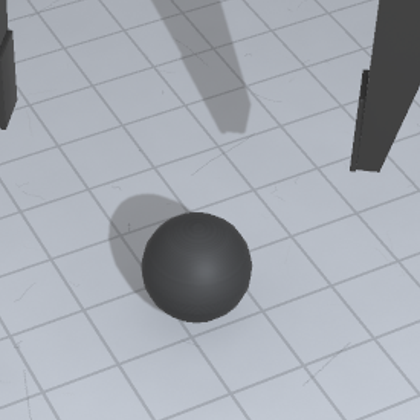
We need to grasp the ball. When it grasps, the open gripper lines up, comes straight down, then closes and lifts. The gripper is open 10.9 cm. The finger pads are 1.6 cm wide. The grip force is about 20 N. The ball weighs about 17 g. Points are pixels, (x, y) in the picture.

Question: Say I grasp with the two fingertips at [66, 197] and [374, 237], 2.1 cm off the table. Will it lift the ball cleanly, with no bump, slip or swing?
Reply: No.
